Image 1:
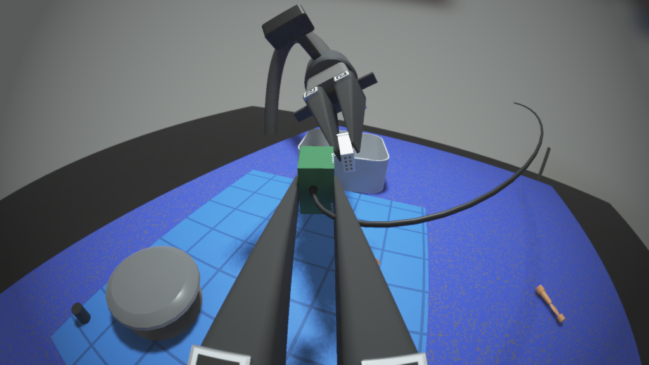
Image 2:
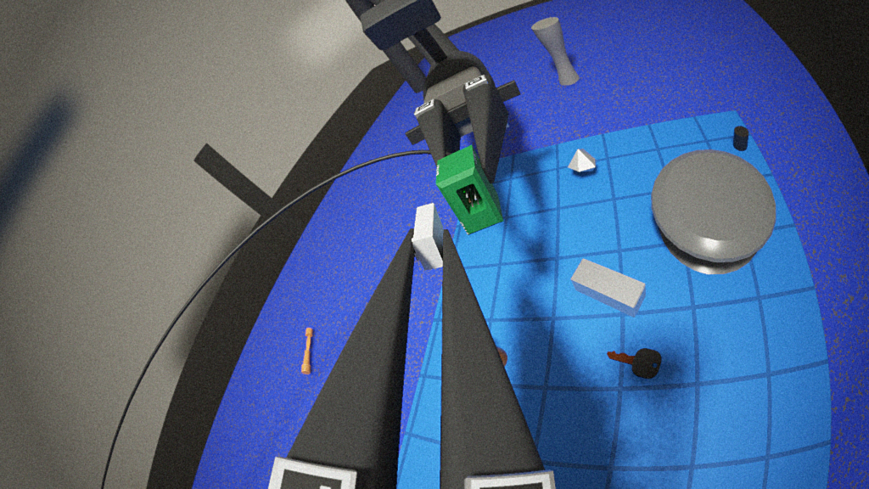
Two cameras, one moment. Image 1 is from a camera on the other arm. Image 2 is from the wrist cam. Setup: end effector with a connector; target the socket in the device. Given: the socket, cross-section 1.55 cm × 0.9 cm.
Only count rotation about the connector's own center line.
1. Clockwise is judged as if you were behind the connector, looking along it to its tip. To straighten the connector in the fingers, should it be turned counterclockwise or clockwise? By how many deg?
Clockwise, 19 degrees
